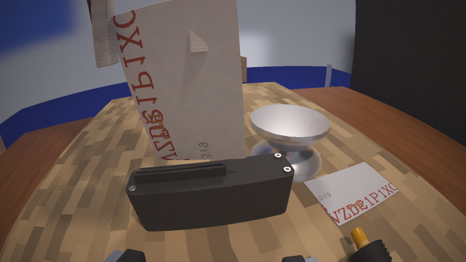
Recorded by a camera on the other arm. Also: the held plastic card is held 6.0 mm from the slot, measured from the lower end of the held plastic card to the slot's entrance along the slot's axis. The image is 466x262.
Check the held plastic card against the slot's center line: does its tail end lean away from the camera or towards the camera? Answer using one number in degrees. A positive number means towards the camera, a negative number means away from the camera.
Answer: 11
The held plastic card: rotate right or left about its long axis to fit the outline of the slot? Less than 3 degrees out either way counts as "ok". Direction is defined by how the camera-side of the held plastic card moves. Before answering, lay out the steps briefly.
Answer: Across its bottom, its midline runs from (161, 159) to (243, 158)
Matched to the slot, that would run from (159, 166) to (242, 151)
So it's rolled about 13° left
Answer: right
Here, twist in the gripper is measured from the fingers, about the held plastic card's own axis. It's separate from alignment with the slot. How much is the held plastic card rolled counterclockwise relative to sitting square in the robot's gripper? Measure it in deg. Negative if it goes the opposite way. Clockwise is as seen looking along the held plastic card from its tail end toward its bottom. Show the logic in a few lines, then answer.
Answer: Across its bottom, its midline runs from (161, 159) to (243, 158)
Square in the fingers, that would run from (159, 166) to (242, 151)
So it's rolled about 12° clockwise
Answer: -12
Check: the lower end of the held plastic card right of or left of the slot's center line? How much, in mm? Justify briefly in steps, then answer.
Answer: Bottom at (200, 159), slot at (178, 169)
Gap along the axis ≈ 6.0 mm
Pushed straight in, it lands at (201, 167)
Its miss has a component of 23.1 px right
Scale that way ≈ 1.62 px/mm
Offset = 23.1 / 1.62 = 14.3 mm
Answer: right, 14.3 mm
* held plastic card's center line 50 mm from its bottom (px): (180, 81)
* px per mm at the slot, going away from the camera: 1.0
